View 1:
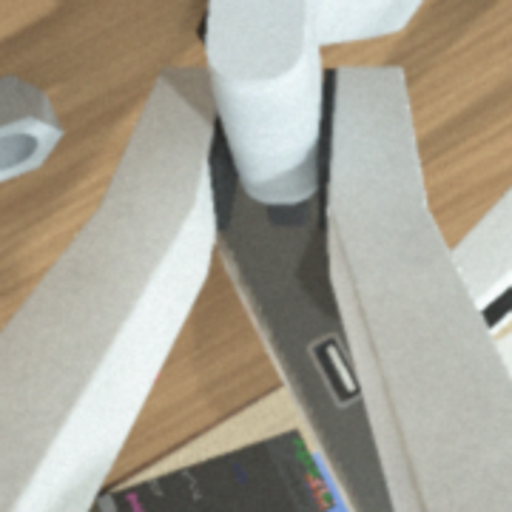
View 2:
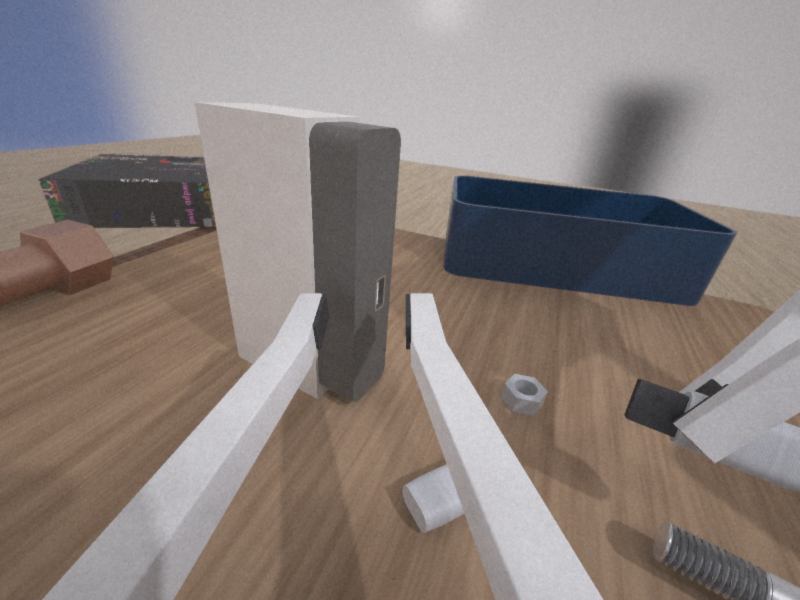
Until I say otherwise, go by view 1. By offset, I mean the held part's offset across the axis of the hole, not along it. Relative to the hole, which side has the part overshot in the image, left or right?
Left

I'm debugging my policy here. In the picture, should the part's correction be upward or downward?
Downward

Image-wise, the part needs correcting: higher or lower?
Lower

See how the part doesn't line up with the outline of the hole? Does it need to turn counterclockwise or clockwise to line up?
counterclockwise
